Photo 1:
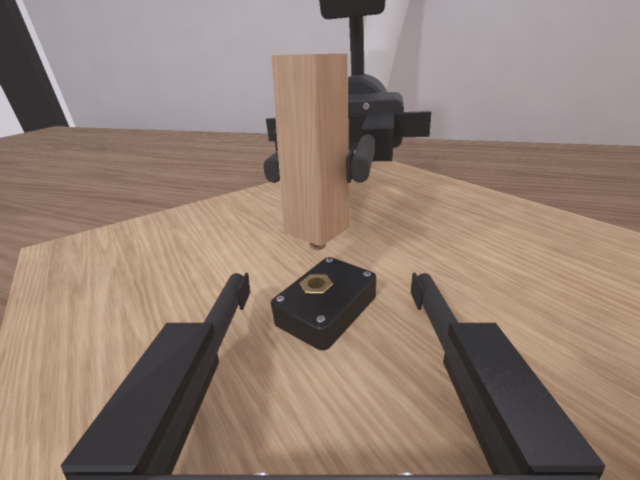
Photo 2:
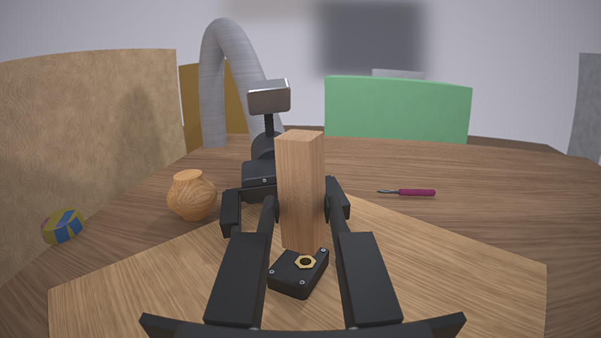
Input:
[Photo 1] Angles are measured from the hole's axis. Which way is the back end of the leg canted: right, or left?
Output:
It's canted right.
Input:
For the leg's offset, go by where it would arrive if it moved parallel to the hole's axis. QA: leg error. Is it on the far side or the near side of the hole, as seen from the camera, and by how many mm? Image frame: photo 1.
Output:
Far side, 9 mm
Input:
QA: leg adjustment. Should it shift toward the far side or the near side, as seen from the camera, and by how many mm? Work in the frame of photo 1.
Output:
Near side, 9 mm
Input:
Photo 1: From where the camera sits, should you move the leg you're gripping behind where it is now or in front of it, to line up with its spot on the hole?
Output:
In front
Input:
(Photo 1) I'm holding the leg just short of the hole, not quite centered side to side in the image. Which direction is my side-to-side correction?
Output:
Leftward.
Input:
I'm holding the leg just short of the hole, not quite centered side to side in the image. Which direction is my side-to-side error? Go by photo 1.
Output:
Rightward.
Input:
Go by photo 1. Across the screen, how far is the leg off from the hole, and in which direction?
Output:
3 mm to the right
